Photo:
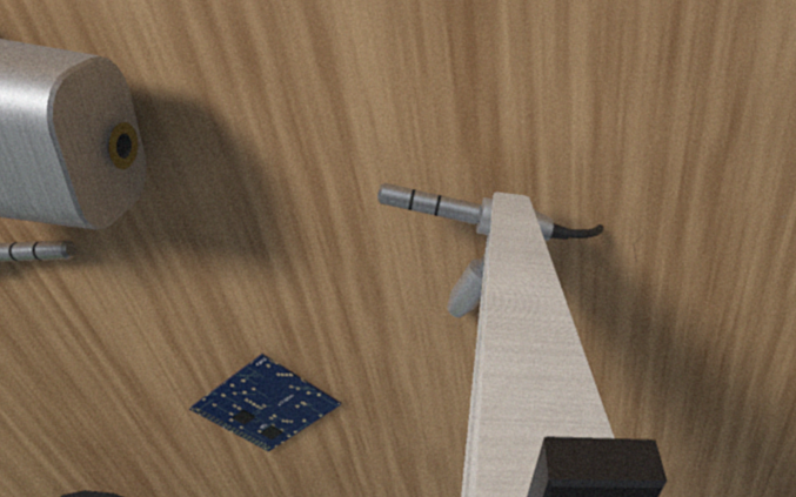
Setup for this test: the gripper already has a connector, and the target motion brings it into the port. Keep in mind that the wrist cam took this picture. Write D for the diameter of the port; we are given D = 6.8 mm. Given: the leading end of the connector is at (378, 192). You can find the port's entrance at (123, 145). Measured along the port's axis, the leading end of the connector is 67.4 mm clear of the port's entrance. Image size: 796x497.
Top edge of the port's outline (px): (125, 133)
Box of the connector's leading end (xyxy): [377, 185, 380, 199]
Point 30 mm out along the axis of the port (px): (241, 163)
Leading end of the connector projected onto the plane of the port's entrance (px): (123, 154)
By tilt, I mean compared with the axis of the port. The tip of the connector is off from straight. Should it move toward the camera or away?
away
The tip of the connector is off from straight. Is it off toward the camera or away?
toward
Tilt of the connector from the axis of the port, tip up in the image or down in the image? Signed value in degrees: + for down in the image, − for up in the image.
-4
